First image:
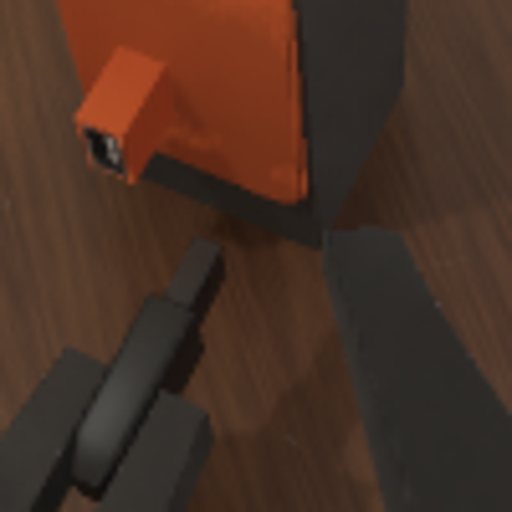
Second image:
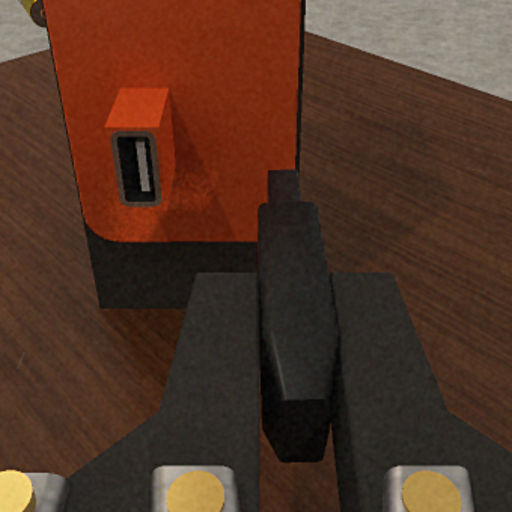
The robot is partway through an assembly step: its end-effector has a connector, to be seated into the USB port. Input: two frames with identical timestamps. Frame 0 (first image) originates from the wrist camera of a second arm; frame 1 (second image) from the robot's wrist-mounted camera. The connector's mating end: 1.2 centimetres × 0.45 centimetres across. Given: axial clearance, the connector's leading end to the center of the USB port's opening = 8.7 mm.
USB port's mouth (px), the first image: (104, 151)
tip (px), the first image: (212, 255)
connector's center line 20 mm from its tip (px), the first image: (154, 364)
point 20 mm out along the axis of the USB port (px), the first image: (44, 253)
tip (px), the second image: (281, 201)
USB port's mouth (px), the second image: (137, 170)
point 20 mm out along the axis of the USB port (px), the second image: (115, 244)
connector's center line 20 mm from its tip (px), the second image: (289, 288)
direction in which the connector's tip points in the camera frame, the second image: [-0.02, -0.57, 0.82]
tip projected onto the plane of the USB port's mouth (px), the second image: (280, 172)
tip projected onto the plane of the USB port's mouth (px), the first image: (237, 209)
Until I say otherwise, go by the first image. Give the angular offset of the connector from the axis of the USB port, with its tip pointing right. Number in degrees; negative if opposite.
-1
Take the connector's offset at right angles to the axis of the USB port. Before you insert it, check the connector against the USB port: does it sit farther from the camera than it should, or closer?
Closer
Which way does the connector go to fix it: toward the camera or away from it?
Away from the camera, 7.0 mm.
